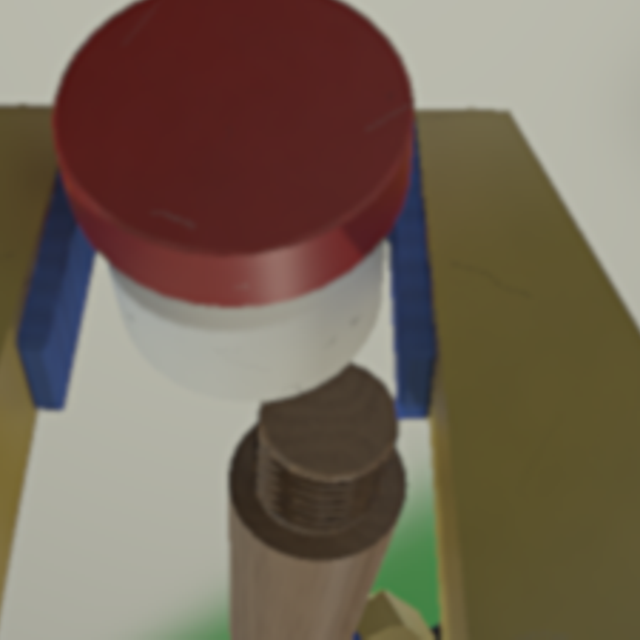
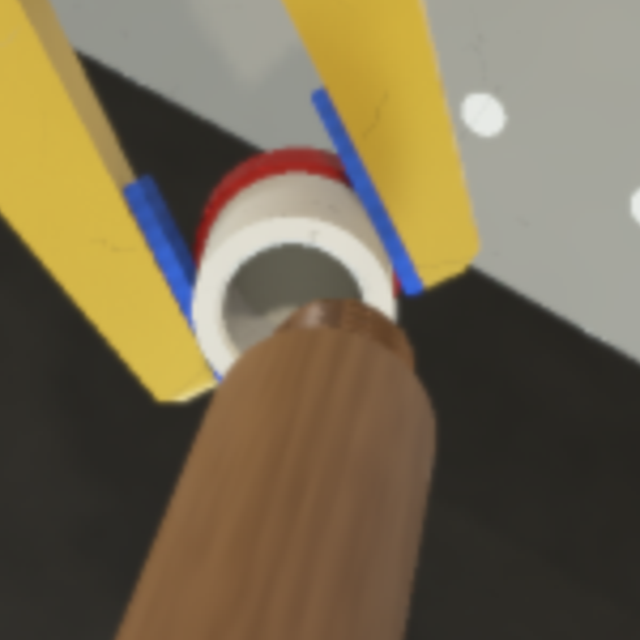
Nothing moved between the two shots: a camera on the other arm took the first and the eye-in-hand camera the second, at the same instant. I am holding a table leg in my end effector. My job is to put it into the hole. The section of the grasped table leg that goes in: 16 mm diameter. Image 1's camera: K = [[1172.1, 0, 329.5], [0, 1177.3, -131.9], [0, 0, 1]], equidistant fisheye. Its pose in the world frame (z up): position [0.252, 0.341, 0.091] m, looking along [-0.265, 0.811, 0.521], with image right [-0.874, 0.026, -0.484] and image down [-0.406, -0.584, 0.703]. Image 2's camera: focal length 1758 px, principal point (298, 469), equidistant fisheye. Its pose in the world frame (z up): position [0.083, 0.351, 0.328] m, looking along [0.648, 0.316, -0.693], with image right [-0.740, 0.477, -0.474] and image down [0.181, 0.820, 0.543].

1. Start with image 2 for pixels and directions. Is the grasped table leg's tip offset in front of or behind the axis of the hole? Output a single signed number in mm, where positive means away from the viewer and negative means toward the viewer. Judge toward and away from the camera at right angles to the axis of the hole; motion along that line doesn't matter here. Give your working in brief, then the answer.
Image 2: tip at (340, 365), hole at (293, 313)
Image 1: tip at (329, 415), hole at (250, 283)
Let g be the gap along the axis, d the offset away from image 2's camera, and s the offset to the right in image 2
s ≈ 5.7 mm
In image 2 it looks 4.9 mm out along the axis: 0.35 g + 0.94 d - 0.04 s = 4.9
In image 1 it looks 15.5 mm out along the axis: 0.52 g - 0.79 d - 0.34 s = 15.5
Solving: g = 26.7 mm, d = -4.5 mm
So: -4.5

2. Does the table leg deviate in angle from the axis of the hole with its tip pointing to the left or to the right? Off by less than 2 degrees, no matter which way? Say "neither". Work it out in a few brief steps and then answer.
Tip at (340, 365)
50 mm back along its center line: (274, 599)
If it were straight, that would be at (334, 606)
The difference has a component of 59.5 px to the left
At about 12.72 px/mm, that's 59.5 / 12.72 = 4.7 mm
Its rear end leans asin(4.7 / 50) = 5° that way, so its tip points to the right
So: Right

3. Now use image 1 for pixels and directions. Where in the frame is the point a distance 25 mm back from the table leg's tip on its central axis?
(313, 503)

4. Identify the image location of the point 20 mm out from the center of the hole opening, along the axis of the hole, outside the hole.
(260, 380)

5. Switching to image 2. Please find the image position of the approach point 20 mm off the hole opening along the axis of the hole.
(286, 377)

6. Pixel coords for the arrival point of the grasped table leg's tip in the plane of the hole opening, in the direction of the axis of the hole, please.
(343, 280)

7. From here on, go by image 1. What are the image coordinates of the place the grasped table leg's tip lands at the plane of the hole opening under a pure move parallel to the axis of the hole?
(329, 293)
